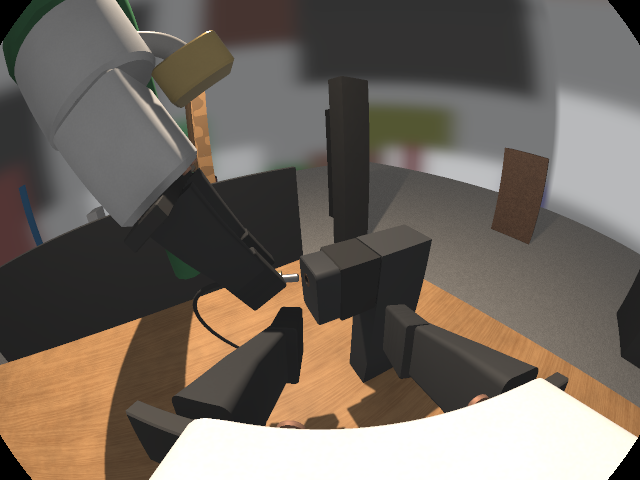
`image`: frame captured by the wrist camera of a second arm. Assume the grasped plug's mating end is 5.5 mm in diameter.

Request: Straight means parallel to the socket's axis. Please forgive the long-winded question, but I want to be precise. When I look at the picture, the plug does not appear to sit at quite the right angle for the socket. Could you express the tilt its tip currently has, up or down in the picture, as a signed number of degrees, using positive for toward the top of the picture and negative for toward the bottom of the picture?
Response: -11°

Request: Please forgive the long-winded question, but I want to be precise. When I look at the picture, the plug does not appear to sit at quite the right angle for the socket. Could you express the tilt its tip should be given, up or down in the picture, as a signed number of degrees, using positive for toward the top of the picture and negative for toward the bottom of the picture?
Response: +11°

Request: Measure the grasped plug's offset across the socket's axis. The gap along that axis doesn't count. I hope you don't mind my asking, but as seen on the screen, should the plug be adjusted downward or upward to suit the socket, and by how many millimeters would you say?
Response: Downward, 3.0 mm

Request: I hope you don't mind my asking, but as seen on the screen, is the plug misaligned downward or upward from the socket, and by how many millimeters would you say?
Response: Upward, 3.0 mm
